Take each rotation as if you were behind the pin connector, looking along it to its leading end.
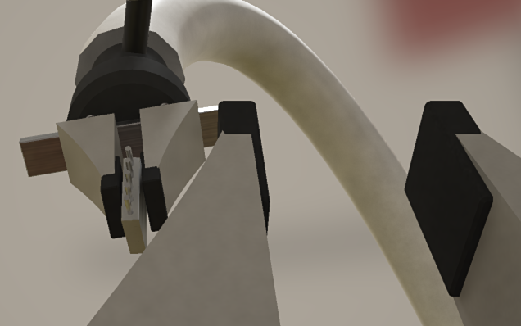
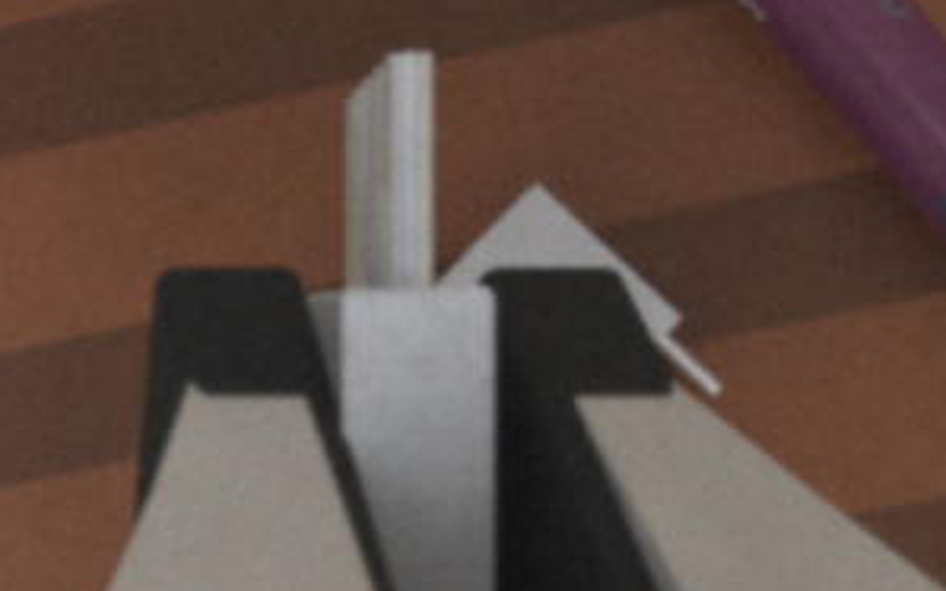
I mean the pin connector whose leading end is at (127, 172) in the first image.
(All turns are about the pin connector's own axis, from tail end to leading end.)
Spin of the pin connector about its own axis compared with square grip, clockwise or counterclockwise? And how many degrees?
Counterclockwise, 7 degrees
